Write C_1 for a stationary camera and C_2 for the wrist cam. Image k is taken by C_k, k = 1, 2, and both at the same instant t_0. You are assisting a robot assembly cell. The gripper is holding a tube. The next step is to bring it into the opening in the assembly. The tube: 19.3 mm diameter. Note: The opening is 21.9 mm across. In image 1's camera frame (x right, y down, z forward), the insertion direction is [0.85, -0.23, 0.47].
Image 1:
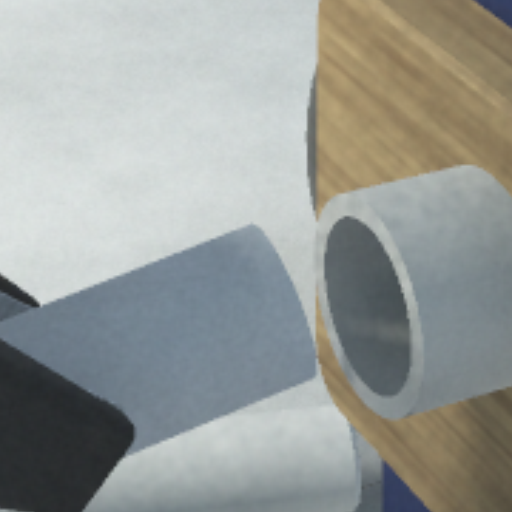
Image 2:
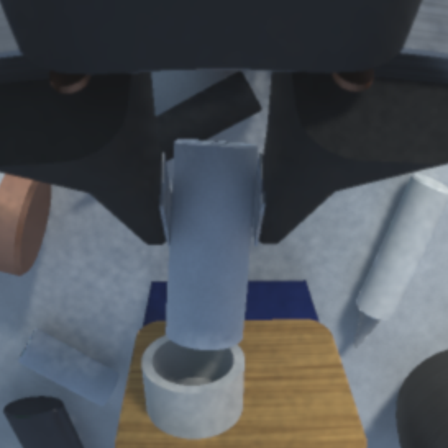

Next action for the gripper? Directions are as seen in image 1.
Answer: Tilt the tube's tail end 7 degrees up in the image and 10 degrees closer to the camera, pivoting on its tip. Shift the tube 3 mm down in the image and 2 mm closer to the camera. Then push it straight in.
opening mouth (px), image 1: [366, 307]
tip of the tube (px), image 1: [281, 301]
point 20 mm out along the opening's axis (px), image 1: [209, 348]
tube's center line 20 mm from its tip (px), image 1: [120, 366]
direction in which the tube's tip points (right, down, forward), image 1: [0.88, -0.37, 0.30]
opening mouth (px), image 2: [193, 359]
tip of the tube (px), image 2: [204, 333]
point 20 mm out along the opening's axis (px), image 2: [190, 294]
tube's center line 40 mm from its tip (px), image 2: [214, 173]
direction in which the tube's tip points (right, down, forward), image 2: [-0.07, 0.95, 0.30]
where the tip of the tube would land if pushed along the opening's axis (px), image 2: [204, 362]
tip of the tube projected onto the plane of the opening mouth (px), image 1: [354, 282]
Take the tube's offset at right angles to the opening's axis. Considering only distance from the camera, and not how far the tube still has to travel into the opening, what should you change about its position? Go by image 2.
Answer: Move it farther from the camera
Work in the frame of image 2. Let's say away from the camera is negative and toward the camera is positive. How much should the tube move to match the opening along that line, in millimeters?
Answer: -2 mm
